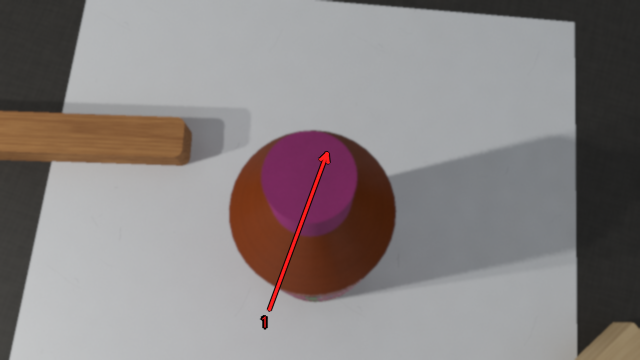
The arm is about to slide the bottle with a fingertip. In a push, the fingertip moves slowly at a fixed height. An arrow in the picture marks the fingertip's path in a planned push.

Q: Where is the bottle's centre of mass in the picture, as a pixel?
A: (314, 229)

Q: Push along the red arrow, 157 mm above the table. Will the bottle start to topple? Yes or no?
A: Yes
